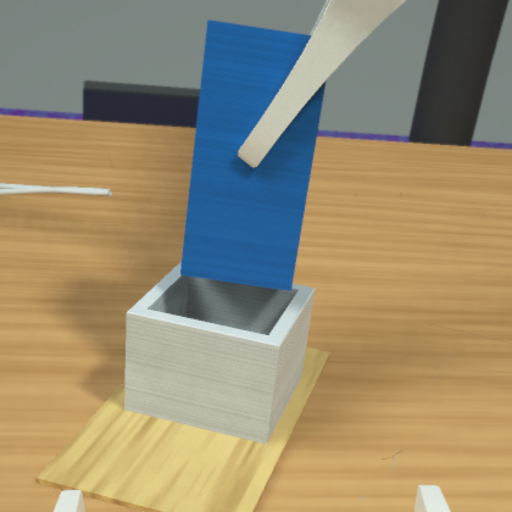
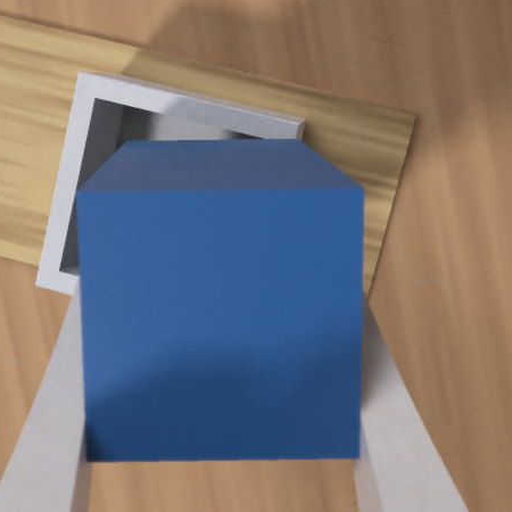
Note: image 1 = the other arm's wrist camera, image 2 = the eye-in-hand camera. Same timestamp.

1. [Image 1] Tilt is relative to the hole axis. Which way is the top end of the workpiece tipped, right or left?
It's tipped right.

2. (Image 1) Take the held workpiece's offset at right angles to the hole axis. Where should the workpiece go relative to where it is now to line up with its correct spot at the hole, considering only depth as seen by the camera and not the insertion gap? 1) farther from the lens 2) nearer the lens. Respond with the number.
2

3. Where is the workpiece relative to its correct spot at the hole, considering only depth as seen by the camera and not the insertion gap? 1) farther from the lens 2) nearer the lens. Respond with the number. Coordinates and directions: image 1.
1

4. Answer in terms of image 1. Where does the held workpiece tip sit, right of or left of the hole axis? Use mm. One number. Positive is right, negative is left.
3.1

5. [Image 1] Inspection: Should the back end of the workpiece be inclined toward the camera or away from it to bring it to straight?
The back end should be inclined 9° toward the camera.

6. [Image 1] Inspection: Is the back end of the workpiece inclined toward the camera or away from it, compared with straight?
The back end is inclined 9° away from the camera.

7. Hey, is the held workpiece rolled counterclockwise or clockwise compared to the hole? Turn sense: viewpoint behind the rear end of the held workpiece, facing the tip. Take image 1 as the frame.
Counterclockwise

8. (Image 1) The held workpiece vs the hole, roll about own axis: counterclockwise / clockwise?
Counterclockwise
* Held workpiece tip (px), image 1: [237, 270]
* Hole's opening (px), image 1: [226, 299]
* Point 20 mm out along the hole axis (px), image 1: [231, 242]
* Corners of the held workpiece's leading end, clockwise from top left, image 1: [190, 252], [289, 267], [291, 291], [180, 274]
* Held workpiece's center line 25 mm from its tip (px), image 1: [247, 198]
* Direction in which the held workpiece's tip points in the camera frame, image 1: [-0.14, 0.90, 0.42]
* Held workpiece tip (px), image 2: [213, 224]
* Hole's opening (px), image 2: [162, 207]
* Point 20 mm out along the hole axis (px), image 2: [143, 220]
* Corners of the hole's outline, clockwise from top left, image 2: [94, 97], [272, 140], [229, 317], [58, 271]
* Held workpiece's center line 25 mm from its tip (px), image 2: [215, 248]
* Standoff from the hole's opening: 5.6 mm
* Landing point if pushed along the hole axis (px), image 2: [216, 220]
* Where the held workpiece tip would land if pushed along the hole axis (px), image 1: [236, 286]

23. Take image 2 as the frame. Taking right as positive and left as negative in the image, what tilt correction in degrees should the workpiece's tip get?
9°

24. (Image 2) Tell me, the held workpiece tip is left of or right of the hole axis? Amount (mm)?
Right, 12.5 mm
